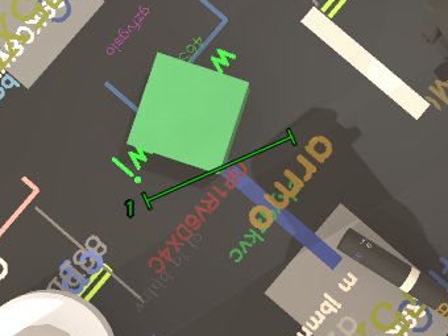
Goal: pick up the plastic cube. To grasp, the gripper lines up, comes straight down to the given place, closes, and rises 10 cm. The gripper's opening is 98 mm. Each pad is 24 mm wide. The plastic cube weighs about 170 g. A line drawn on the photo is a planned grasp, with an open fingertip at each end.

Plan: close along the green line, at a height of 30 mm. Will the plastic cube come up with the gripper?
No.
